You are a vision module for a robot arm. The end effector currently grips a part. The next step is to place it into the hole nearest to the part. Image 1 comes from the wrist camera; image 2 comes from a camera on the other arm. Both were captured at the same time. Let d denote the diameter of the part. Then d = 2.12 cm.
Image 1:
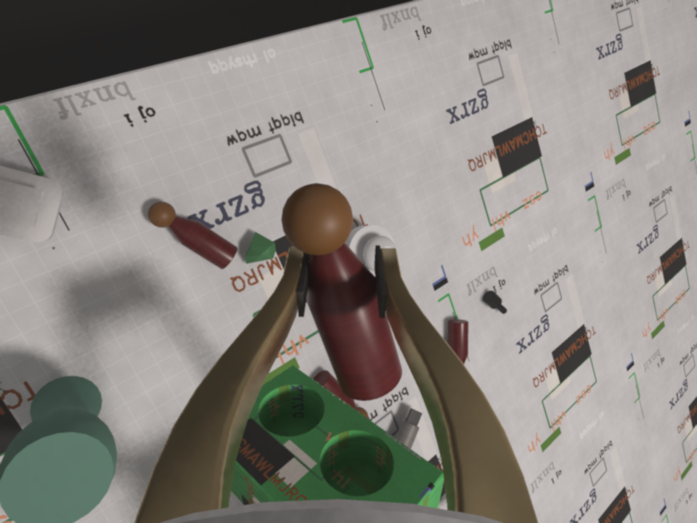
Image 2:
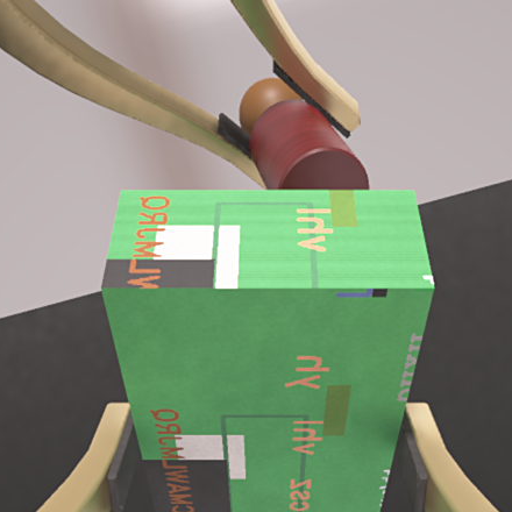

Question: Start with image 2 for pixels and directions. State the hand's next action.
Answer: Swing the part's back end 12° to the right and 12° nearer to the camera, pivoting on its leading end. Move the part 6.3 mm to the left. Then push it straight in.
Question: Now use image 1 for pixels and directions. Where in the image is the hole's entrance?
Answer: (356, 461)
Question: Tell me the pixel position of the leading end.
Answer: (370, 376)
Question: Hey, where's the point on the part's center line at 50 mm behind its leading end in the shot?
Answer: (326, 246)
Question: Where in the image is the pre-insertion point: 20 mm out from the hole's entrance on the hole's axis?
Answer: (358, 422)
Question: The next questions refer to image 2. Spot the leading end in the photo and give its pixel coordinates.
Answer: (323, 196)
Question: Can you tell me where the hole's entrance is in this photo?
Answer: (299, 304)
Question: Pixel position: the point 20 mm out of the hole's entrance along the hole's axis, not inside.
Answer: (296, 237)
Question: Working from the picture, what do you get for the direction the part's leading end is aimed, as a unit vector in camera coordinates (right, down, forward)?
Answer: [0.19, 0.63, -0.75]
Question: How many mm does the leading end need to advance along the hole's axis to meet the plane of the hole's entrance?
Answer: 35.6 mm
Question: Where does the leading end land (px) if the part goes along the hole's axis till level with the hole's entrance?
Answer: (332, 308)
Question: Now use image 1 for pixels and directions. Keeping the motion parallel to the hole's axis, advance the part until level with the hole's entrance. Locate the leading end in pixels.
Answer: (366, 447)
